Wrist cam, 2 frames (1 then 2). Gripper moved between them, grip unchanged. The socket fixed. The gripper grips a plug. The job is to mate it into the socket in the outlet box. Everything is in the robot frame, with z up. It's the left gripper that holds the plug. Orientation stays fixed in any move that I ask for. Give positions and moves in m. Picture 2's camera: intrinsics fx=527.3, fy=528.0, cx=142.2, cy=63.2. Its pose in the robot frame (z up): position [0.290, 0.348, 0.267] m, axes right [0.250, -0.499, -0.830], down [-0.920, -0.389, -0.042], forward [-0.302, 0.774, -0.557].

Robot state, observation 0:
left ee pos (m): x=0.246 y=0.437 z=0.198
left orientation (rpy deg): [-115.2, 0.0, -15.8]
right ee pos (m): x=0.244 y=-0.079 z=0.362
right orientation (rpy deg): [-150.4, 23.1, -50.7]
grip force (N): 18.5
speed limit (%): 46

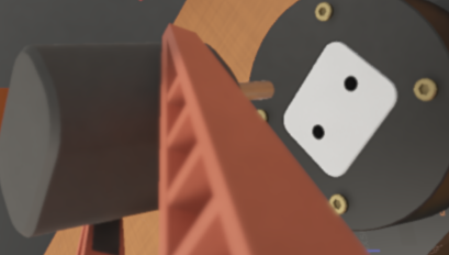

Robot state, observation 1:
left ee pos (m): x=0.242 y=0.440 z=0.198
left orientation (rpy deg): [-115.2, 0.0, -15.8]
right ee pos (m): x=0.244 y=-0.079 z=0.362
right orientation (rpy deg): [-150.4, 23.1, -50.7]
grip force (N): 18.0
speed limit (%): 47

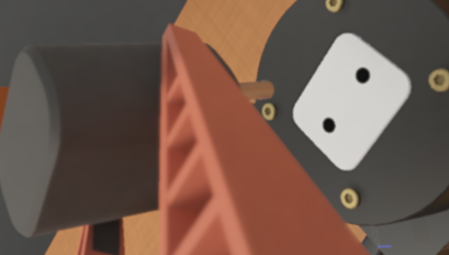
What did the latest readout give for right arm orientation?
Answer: [-150.4, 23.1, -50.7]
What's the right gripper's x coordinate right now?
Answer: 0.244 m
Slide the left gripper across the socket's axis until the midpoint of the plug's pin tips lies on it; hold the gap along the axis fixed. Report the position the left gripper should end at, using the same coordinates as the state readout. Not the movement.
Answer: x=0.246 y=0.442 z=0.198
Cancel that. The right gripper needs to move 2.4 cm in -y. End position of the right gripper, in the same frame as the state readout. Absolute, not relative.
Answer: x=0.244 y=-0.103 z=0.362
